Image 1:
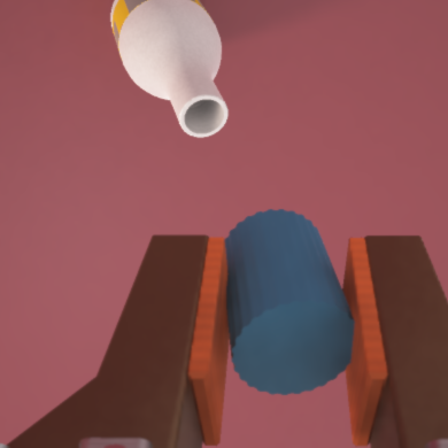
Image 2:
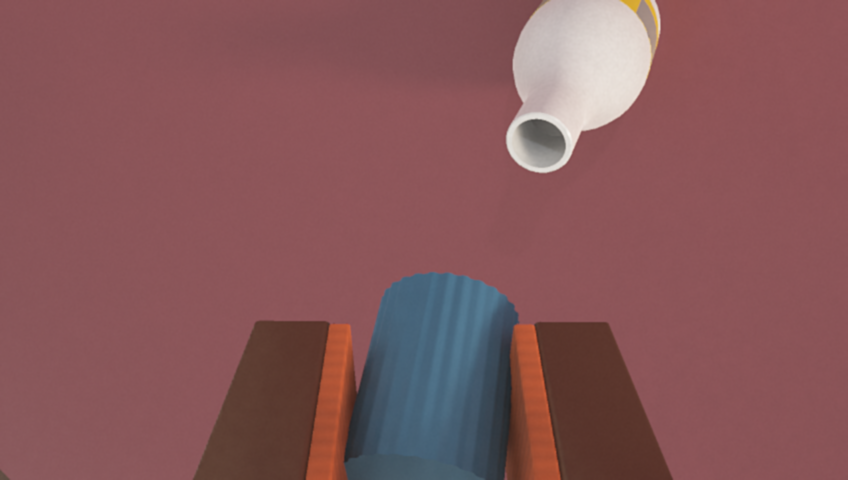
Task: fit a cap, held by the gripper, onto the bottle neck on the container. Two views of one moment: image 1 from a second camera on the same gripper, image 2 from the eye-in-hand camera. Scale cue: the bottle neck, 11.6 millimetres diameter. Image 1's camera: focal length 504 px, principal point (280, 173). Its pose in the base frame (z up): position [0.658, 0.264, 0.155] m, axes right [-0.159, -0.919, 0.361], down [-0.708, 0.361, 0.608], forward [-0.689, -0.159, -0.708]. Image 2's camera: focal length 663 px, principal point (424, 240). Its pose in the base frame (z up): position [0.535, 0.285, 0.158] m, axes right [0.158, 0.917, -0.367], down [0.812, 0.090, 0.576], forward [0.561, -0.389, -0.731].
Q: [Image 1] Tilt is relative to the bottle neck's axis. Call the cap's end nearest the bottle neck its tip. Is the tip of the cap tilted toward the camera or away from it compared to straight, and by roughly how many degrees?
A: Away from the camera, 15°
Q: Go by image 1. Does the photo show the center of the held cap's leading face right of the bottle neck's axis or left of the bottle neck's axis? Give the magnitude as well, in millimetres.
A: right, 0.5 mm
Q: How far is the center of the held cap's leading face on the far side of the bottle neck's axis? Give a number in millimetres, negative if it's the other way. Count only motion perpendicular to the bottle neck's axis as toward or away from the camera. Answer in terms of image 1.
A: -0.3
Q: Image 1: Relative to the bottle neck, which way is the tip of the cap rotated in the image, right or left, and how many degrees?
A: Right, 8 degrees
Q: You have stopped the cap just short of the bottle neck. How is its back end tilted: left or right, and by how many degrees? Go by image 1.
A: Left, 8°
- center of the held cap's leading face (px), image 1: (272, 252)
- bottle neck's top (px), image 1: (204, 117)
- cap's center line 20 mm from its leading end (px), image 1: (294, 340)
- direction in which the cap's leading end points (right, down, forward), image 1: [-0.16, -0.47, 0.87]
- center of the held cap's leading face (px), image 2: (449, 314)
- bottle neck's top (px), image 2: (538, 143)
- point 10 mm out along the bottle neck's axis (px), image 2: (523, 172)
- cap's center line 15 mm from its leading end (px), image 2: (429, 427)
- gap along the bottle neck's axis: 44.3 mm
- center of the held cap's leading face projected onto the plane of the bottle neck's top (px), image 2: (536, 145)
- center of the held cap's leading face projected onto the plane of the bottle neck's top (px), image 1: (205, 115)
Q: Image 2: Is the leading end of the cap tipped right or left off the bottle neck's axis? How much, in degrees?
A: left, 15°
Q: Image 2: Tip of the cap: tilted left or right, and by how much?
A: Left by 15°
